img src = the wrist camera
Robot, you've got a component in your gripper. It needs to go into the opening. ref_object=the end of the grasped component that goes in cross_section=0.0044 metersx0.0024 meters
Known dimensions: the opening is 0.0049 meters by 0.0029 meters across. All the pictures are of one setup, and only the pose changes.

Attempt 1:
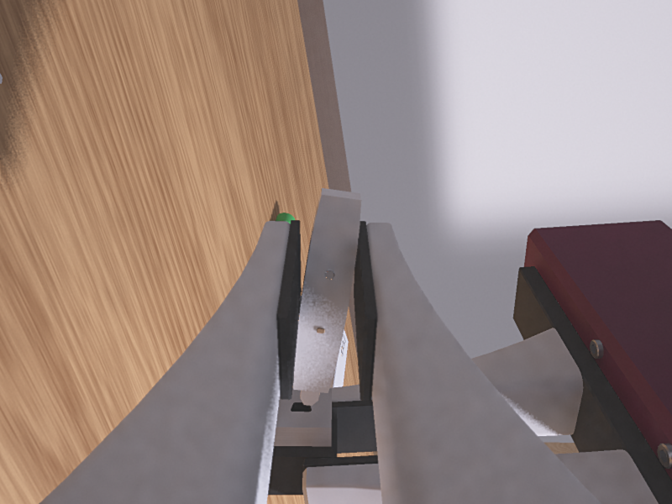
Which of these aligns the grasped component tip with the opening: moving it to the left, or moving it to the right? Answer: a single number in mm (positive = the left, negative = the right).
2
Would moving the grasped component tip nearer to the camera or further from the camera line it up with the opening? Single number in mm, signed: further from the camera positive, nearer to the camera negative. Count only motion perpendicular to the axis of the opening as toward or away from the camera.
3
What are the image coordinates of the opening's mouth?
(301, 406)
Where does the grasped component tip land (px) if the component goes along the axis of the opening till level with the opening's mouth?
(308, 417)

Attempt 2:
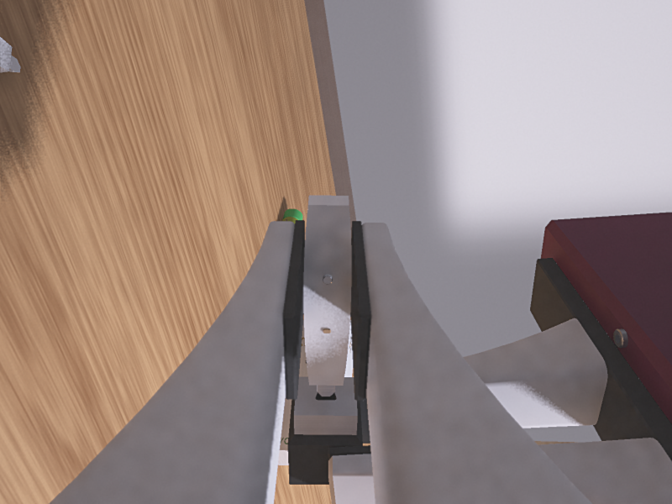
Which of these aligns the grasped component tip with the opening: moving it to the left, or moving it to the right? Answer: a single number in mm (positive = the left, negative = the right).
0
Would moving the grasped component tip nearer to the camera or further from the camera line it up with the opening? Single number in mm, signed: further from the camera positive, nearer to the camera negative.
0
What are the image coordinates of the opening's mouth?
(326, 395)
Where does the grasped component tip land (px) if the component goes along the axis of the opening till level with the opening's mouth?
(326, 395)

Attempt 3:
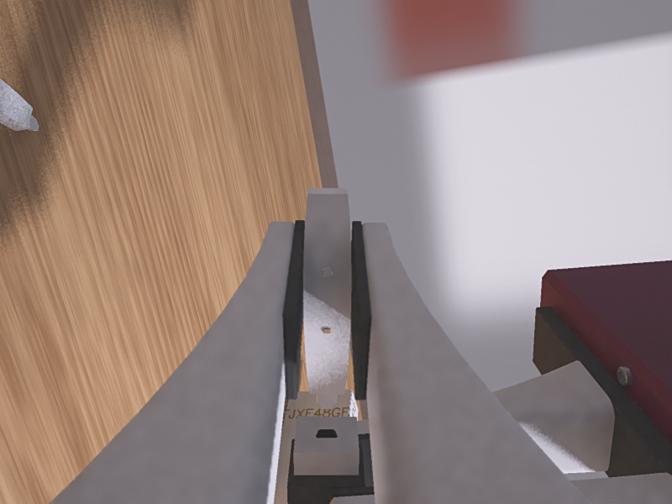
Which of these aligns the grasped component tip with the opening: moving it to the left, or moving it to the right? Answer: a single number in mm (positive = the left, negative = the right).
0
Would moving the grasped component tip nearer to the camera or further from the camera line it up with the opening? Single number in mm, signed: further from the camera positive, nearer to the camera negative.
0
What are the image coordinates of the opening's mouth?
(326, 433)
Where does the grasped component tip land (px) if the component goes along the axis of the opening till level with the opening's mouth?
(326, 433)

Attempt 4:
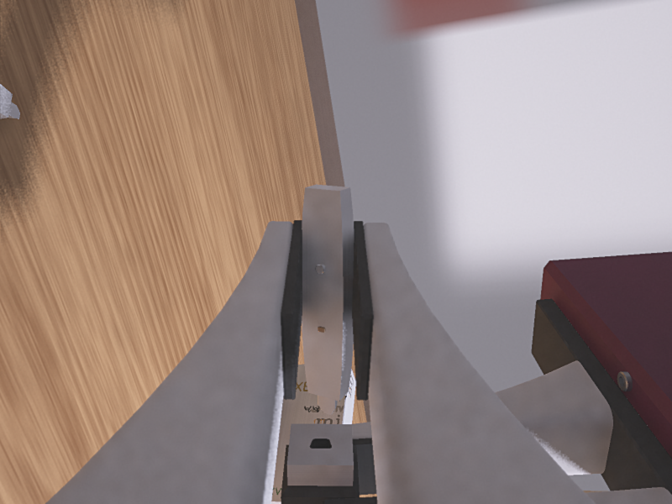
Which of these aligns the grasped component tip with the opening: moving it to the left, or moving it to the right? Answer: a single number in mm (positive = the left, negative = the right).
2
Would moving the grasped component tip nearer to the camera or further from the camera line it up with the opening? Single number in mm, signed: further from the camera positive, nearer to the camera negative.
0
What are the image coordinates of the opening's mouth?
(320, 443)
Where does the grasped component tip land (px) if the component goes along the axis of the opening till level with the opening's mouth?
(328, 441)

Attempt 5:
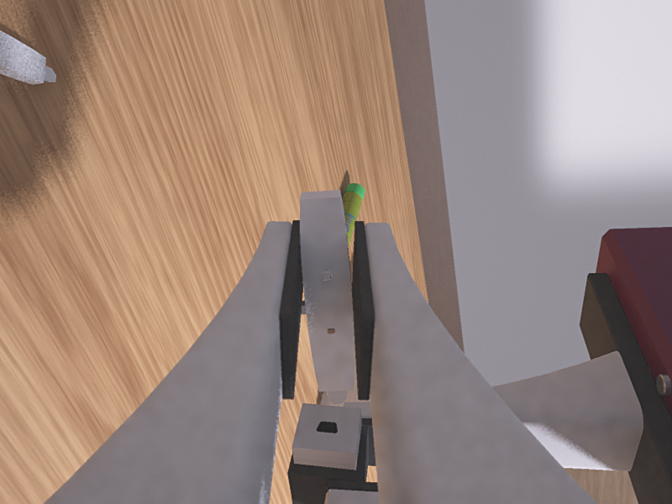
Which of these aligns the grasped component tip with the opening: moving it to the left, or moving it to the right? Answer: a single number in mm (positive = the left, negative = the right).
3
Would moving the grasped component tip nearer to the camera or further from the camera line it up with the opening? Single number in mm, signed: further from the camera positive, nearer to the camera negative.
-2
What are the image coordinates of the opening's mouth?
(327, 427)
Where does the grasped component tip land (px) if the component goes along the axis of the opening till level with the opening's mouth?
(338, 418)

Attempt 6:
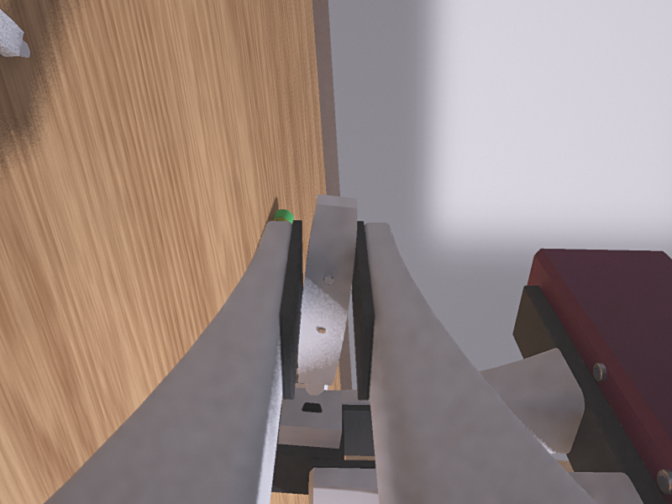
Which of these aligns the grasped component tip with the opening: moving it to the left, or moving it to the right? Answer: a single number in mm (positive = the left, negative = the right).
0
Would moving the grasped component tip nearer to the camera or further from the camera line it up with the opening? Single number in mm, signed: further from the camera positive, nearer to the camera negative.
0
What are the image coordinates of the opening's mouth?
(312, 407)
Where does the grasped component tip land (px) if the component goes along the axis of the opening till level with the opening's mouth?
(312, 406)

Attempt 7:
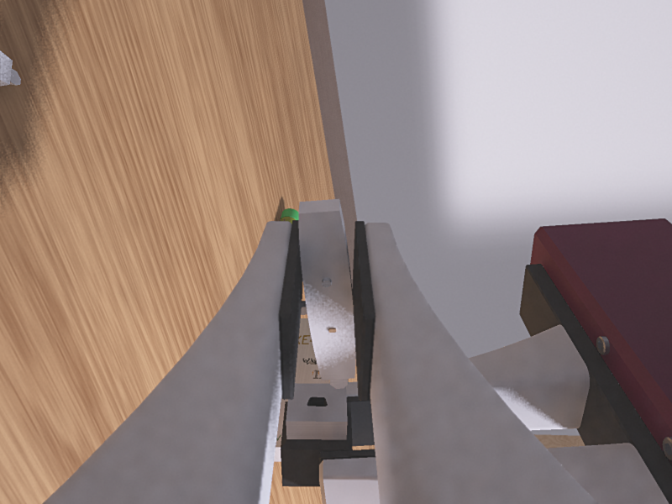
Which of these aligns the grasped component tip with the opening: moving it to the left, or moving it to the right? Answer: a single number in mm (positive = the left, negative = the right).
5
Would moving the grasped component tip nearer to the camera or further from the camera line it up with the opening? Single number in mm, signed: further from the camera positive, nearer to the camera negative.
0
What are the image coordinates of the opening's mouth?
(317, 401)
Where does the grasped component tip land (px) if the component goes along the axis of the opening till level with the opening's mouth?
(339, 401)
